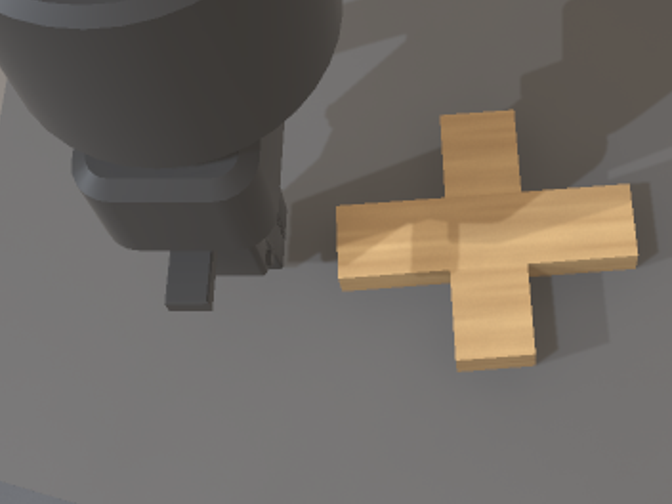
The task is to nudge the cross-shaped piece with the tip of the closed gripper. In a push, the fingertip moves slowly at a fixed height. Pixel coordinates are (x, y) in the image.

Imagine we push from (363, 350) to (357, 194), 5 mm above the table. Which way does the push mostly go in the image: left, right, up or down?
up

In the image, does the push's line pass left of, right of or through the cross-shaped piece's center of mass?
Left of it

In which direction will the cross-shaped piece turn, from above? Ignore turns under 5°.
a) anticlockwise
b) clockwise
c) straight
b
